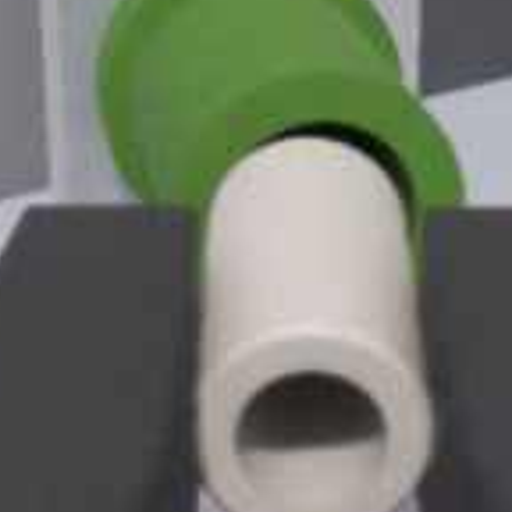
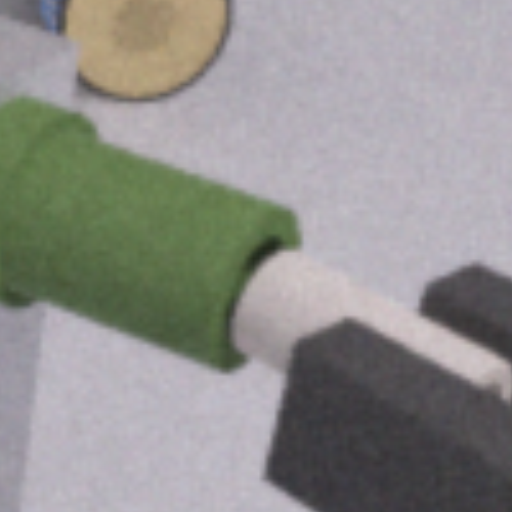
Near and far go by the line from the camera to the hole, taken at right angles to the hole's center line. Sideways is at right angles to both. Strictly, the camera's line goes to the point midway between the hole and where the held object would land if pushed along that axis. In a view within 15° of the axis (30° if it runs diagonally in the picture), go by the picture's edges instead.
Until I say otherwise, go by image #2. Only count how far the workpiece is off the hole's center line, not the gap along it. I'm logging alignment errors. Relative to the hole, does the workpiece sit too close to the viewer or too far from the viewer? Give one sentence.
It sits too close to the viewer.
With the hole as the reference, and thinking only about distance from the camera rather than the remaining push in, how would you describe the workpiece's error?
Closer to the camera than the target
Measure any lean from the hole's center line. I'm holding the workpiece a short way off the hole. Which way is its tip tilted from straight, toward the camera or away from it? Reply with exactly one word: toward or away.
away
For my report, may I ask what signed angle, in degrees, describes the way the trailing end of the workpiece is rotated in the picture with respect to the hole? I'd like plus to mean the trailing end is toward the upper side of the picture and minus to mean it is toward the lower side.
-7°
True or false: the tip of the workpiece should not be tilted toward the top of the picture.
True
